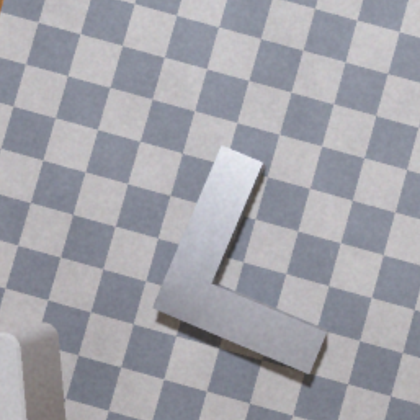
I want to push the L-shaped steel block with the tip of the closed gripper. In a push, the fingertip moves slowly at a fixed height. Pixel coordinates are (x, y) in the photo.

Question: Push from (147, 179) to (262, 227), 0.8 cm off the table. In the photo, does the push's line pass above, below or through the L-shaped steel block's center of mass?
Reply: Above it

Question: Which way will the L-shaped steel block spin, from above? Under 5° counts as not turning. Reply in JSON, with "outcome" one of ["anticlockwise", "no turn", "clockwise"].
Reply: {"outcome": "clockwise"}
